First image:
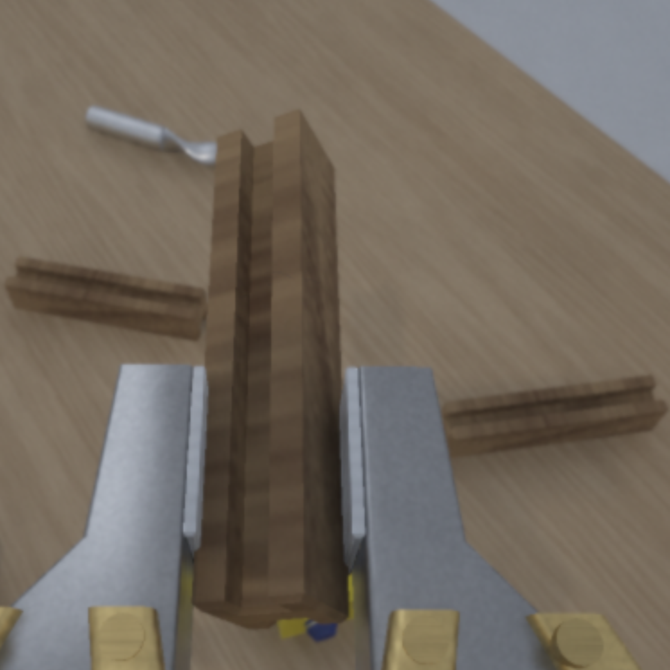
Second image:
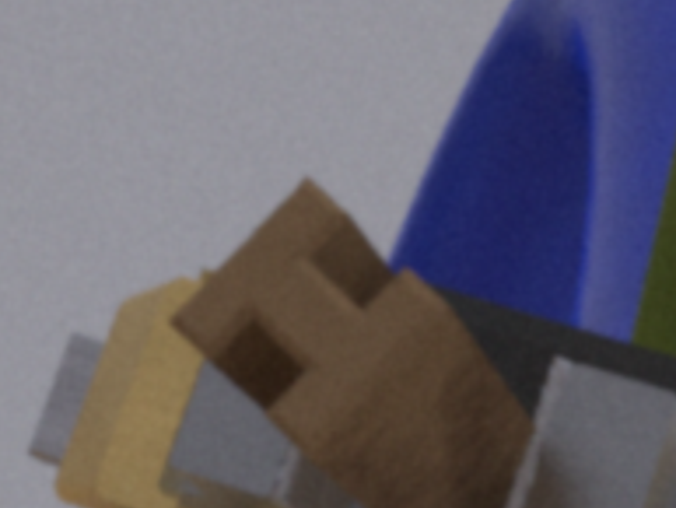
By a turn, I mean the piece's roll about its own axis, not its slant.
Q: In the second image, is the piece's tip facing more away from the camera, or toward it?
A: toward
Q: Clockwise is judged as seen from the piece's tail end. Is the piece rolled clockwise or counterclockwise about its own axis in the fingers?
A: counterclockwise
